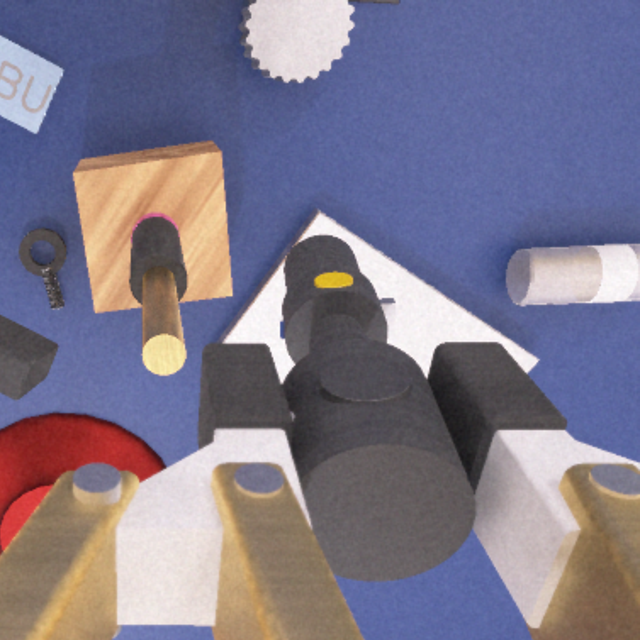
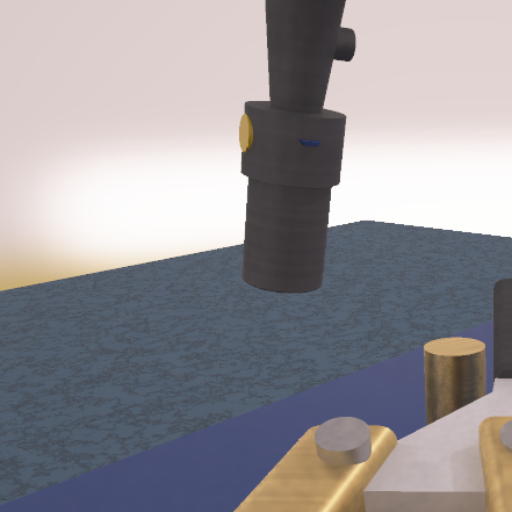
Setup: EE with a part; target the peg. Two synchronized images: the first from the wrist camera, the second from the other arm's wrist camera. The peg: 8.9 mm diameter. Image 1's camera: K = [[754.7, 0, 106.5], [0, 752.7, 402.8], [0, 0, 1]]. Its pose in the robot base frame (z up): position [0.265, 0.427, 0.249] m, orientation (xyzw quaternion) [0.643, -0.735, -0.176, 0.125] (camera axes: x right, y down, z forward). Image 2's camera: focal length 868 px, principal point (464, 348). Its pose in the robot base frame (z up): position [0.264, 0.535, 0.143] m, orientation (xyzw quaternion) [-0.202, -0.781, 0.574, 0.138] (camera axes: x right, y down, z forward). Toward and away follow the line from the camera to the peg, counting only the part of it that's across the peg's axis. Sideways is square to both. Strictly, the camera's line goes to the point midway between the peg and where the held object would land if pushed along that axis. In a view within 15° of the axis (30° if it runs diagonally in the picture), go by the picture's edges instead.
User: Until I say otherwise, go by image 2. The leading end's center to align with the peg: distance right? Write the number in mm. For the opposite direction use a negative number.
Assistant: 26

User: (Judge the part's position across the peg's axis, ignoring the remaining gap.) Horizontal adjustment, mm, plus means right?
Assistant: 26 mm

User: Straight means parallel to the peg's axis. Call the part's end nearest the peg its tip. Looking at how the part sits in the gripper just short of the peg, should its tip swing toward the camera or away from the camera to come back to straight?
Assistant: Its tip should swing 3.9° toward the camera.

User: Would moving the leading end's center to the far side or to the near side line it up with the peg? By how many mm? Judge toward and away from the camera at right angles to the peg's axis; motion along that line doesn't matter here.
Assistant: near side, 23 mm

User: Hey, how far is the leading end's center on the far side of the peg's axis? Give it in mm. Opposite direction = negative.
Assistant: 23
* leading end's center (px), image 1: (319, 267)
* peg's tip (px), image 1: (164, 355)
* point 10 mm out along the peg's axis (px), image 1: (165, 373)
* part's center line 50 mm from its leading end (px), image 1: (355, 417)
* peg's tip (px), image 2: (454, 346)
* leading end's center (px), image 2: (282, 281)
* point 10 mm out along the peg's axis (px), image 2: (453, 278)
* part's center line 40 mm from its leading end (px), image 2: (303, 23)
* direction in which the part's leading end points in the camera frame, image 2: [-0.15, 0.93, 0.34]
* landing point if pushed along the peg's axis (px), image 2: (285, 314)
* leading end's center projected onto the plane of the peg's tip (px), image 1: (313, 260)

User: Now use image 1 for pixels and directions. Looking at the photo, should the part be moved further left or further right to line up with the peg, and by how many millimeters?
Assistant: Further left, 33 mm
